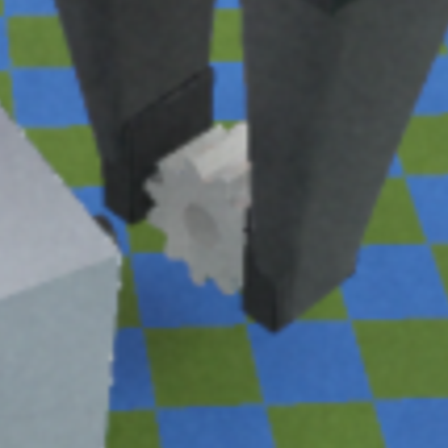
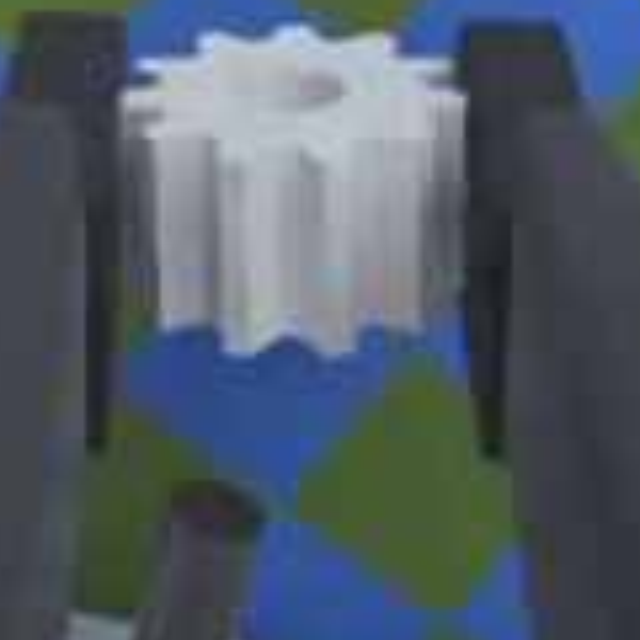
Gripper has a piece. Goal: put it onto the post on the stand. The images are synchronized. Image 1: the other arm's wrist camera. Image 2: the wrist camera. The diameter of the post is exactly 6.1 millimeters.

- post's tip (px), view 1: (107, 234)
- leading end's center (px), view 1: (201, 226)
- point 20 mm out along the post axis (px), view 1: (233, 188)
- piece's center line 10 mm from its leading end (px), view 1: (249, 195)
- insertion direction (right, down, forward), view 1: [-0.89, 0.32, -0.32]
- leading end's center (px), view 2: (294, 271)
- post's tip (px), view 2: (215, 509)
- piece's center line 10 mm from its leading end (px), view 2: (291, 113)
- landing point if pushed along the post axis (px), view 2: (239, 480)
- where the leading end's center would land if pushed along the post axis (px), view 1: (111, 260)

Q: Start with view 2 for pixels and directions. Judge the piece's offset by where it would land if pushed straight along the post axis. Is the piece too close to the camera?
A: No.

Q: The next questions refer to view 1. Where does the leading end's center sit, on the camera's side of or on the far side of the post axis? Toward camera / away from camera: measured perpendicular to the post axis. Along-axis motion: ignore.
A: far side

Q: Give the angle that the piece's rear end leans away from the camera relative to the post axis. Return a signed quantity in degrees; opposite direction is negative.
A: 11

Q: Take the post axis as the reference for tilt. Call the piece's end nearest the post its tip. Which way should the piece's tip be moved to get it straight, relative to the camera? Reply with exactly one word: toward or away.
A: away
